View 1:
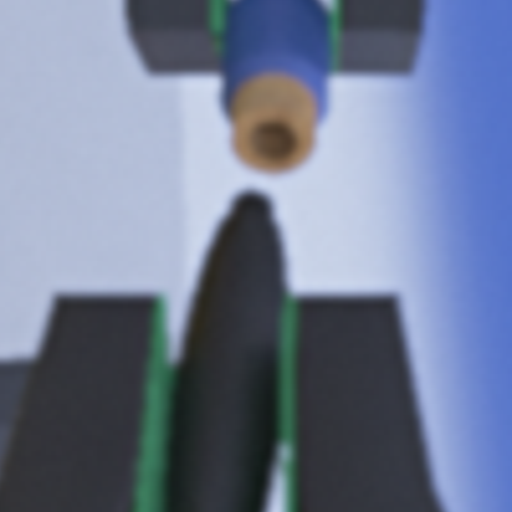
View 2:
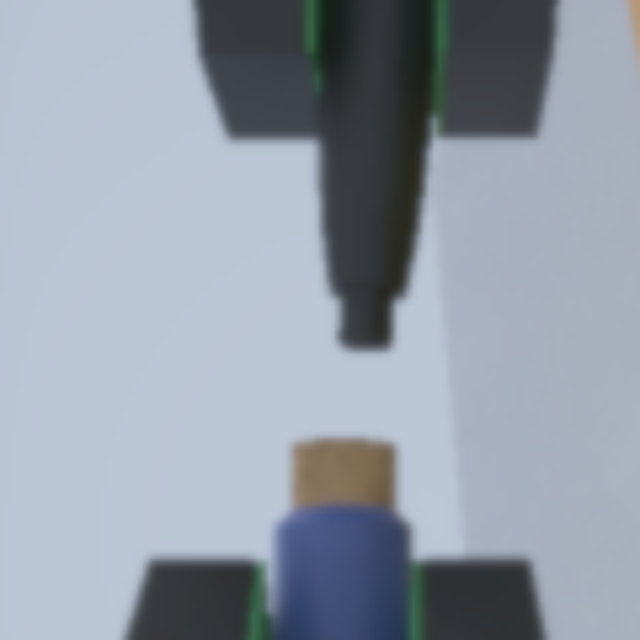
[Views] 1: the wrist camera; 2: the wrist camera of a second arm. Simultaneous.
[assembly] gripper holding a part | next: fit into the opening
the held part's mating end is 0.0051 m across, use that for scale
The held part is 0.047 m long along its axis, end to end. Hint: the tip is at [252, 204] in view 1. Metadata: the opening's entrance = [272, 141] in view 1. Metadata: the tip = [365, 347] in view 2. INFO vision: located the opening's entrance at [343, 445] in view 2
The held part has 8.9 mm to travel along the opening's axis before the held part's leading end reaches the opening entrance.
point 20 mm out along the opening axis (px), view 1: [267, 270]
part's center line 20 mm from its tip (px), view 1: [235, 342]
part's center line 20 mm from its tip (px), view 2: [374, 128]
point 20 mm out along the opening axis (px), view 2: [344, 222]
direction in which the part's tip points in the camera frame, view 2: [-0.04, 1.00, -0.08]
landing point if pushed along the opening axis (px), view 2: [364, 447]
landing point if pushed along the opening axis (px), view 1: [255, 149]

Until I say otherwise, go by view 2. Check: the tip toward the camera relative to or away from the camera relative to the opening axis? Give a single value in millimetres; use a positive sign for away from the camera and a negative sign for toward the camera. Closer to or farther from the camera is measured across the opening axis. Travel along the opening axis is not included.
1.0

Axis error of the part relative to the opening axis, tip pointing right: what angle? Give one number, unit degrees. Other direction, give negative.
-2.3

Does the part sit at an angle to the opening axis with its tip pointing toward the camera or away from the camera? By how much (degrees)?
away, 0.8°
